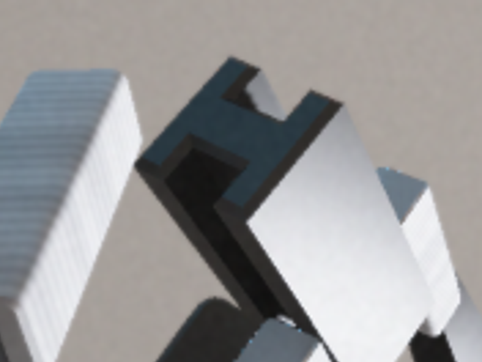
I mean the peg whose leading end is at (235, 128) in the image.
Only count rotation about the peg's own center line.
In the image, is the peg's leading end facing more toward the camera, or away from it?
toward

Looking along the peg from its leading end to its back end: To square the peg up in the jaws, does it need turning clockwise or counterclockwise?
counterclockwise
